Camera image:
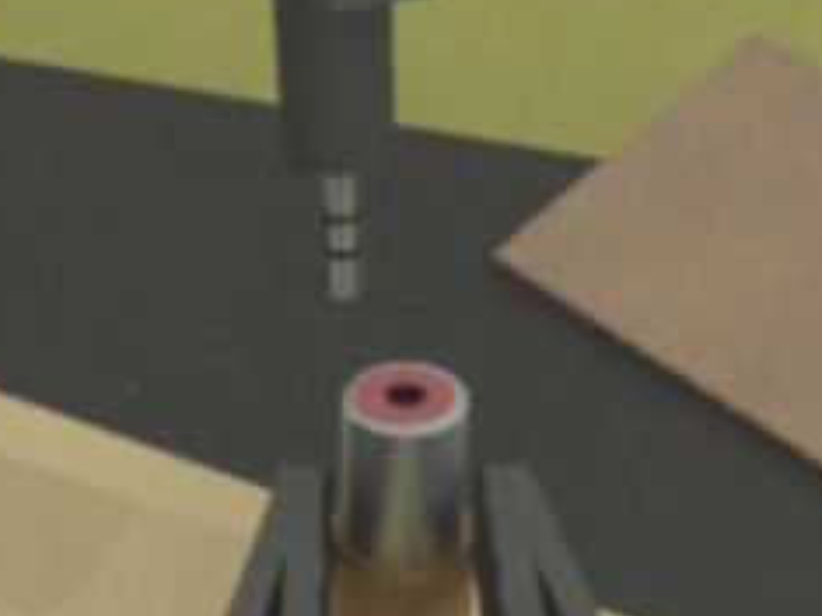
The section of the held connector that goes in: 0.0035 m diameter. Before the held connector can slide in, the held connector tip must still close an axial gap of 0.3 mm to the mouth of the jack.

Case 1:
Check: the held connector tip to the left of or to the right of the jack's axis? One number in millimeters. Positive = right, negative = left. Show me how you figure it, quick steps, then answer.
Leading end at (344,292), jack at (405,395)
Gap along the axis ≈ 0.3 mm
Pushed straight in, it lands at (344,295)
Its miss has a component of 62.5 px left
Scale that way ≈ 10.94 px/mm
Offset = 62.5 / 10.94 = 5.7 mm
So: -5.7
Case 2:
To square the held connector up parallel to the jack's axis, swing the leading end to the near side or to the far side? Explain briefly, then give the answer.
If it were straight, the held connector would be seen about 59° from end-on
It's seen about 64° from end-on
Its tail end leans 64 - 59 = 5° to the far side, so its leading end points to the near side
So: Far side
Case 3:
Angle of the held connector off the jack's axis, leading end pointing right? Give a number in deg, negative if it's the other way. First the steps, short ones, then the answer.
Leading end at (344,292)
20 mm back along its center line: (336,90)
If it were straight, that would be at (344,97)
The difference has a component of 8.5 px left
At about 11.27 px/mm, that's 8.5 / 11.27 = 0.8 mm
Its tail end leans asin(0.8 / 20) = 2° that way, so its leading end points right
So: 2
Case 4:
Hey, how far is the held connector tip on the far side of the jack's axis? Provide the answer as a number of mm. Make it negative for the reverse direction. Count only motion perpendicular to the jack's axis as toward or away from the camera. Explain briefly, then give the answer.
Leading end at (344,292), jack at (405,395)
Gap along the axis ≈ 0.3 mm
Pushed straight in, it lands at (344,295)
Its miss has a component of 99.2 px to the far side
Scale that way ≈ 5.94 px/mm
Offset = 99.2 / 5.94 = 16.7 mm
So: 16.7
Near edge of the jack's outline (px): (405,407)
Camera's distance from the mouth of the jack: 16.4 cm
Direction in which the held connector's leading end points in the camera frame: [0.04, 0.84, 0.54]
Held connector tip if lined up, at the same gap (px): (405,392)
